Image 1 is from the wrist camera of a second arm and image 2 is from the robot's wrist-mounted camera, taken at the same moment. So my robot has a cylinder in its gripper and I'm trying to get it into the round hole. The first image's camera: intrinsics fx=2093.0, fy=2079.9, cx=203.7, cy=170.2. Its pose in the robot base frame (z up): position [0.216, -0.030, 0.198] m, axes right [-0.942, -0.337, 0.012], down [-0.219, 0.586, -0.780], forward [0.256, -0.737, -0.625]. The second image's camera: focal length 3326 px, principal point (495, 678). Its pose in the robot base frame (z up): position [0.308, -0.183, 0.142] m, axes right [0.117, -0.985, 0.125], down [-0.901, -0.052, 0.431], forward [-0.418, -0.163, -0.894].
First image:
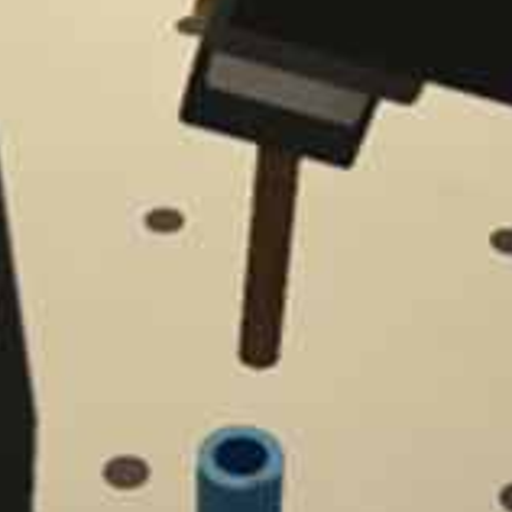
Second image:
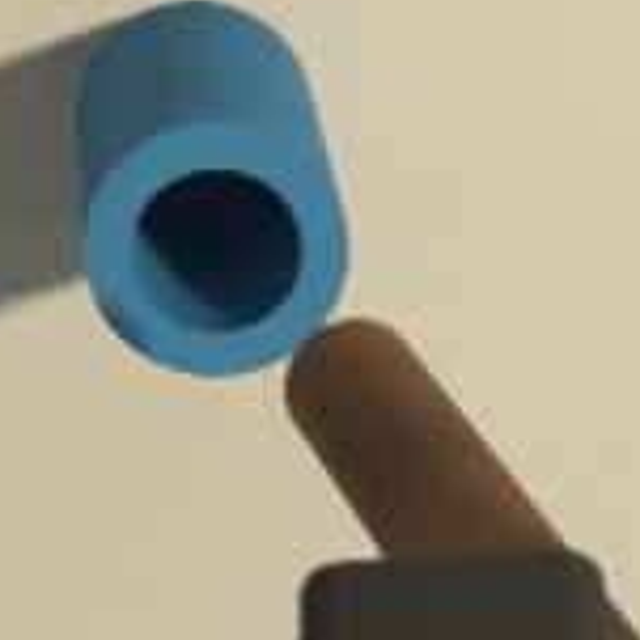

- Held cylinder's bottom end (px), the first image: (258, 360)
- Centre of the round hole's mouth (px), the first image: (240, 455)
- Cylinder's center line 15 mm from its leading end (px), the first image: (269, 249)
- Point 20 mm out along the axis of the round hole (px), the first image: (244, 331)
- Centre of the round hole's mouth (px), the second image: (217, 251)
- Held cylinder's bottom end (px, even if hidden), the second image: (347, 378)
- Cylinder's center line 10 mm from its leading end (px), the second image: (426, 486)
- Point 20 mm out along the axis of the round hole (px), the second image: (247, 442)
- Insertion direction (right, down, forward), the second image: [-0.12, -0.43, 0.89]
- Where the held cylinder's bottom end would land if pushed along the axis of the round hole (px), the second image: (320, 269)
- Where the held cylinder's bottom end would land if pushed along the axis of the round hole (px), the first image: (255, 433)
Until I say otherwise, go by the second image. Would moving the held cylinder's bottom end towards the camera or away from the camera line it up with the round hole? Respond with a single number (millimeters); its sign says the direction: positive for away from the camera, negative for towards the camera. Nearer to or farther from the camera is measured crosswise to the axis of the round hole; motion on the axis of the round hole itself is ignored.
-1.5
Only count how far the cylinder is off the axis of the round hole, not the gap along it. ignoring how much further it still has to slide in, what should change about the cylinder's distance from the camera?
make it closer
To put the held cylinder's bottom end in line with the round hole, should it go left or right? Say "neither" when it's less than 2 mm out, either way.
Left
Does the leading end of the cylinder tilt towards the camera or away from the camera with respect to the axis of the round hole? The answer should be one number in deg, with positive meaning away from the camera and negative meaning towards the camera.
-3
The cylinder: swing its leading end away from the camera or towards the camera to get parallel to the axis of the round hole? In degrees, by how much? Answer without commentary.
3 deg away
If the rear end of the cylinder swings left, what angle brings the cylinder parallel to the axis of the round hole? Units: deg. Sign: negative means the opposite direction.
10
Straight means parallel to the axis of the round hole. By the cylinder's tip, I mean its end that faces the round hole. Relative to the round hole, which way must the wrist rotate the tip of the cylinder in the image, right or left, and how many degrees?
Right, 10 degrees
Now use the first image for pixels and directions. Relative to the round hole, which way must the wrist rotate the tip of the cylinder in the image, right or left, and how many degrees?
Right, 3 degrees
